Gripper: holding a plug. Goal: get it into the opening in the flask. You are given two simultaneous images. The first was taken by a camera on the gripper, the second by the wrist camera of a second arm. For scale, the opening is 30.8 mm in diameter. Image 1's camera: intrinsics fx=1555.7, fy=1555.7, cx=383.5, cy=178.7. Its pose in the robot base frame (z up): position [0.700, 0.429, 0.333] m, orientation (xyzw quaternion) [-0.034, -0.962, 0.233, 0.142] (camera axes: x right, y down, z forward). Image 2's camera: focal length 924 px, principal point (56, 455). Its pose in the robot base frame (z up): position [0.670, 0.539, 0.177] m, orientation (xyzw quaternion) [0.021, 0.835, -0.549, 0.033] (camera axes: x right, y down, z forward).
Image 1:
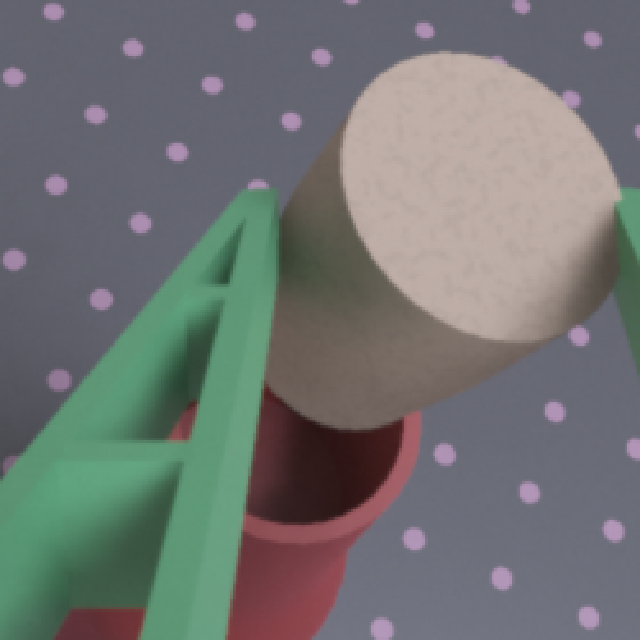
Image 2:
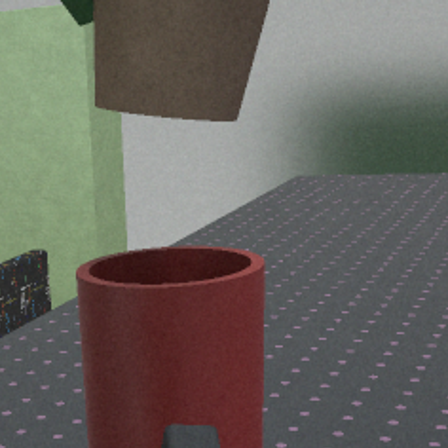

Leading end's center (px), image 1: (342, 326)
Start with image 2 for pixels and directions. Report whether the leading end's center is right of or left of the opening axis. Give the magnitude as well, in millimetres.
Right, 0.3 mm
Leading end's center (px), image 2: (165, 112)
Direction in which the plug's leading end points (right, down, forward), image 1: [-0.41, 0.43, 0.80]
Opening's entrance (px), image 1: (293, 411)
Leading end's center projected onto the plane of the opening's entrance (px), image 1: (295, 402)
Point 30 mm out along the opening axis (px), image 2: (163, 95)
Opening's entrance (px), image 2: (169, 265)
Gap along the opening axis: 27.1 mm
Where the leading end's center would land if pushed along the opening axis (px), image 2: (170, 263)
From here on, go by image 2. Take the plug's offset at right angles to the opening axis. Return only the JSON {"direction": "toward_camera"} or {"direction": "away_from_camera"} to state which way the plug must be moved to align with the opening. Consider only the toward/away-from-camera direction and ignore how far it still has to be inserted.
{"direction": "toward_camera"}
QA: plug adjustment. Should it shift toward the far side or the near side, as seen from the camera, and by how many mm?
Near side, 1.2 mm
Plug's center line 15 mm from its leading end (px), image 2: (177, 20)
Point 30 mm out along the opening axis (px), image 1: (346, 326)
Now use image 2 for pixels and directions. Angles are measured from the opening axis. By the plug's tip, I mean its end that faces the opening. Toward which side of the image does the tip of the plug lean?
Left
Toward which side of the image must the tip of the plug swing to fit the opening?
Right
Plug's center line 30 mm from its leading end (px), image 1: (456, 221)
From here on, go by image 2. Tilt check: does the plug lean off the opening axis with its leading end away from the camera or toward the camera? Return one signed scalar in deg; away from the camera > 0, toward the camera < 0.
0
